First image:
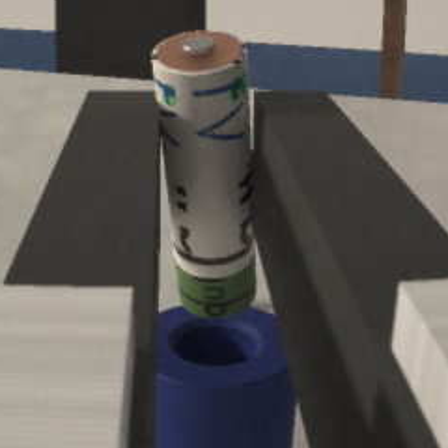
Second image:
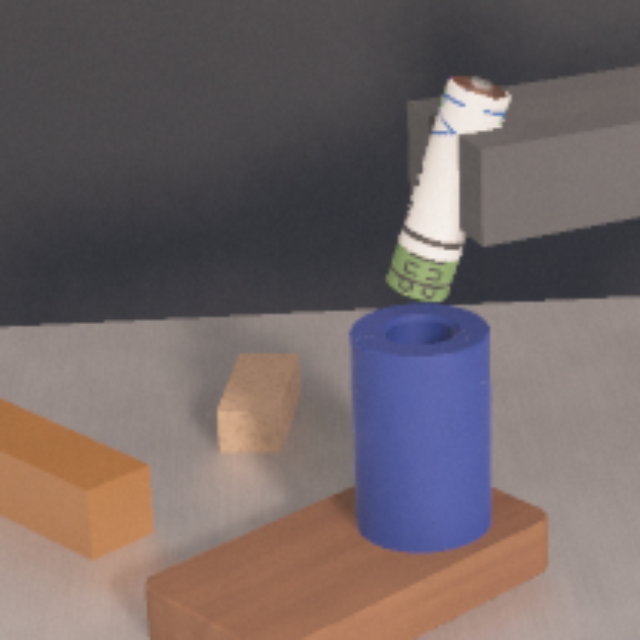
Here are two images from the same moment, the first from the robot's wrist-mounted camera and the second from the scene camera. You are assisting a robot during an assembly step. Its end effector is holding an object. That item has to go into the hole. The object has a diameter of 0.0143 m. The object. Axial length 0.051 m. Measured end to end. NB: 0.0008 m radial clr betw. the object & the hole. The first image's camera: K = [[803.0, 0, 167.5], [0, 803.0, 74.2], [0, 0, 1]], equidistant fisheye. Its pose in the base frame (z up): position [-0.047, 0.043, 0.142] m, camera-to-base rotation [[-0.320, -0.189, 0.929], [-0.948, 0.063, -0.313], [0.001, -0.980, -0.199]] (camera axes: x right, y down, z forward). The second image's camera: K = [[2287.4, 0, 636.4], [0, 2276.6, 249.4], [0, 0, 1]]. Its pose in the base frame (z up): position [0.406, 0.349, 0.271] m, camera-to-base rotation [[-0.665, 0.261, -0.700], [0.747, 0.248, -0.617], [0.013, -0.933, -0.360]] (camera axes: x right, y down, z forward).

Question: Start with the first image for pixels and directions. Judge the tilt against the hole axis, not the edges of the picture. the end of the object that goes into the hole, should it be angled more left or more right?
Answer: left

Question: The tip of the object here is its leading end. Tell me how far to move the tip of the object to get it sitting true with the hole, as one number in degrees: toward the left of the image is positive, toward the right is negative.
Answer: 4.0°

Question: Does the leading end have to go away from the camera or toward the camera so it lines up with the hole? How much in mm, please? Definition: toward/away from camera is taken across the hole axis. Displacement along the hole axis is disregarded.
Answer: toward, 1 mm

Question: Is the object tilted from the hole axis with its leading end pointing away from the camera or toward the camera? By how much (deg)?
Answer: away, 17.3 deg

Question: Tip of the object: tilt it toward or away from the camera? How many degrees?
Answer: Toward, 17.3°
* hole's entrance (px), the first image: [215, 340]
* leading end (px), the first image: [217, 292]
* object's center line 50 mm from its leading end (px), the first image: [199, 49]
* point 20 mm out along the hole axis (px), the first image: [218, 244]
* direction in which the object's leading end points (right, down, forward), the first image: [0.09, 0.88, 0.48]
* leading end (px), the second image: [416, 289]
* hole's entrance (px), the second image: [420, 329]
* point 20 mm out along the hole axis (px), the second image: [418, 248]
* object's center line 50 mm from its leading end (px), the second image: [480, 86]
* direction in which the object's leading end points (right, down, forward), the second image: [-0.31, 0.91, 0.28]
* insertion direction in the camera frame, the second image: [-0.01, 0.93, 0.36]
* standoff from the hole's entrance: 10 mm
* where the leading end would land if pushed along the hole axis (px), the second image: [417, 329]
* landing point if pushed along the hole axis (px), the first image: [216, 339]

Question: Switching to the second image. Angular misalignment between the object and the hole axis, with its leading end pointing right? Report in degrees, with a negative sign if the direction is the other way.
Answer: -17.7

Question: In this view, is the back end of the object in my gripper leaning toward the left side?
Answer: No
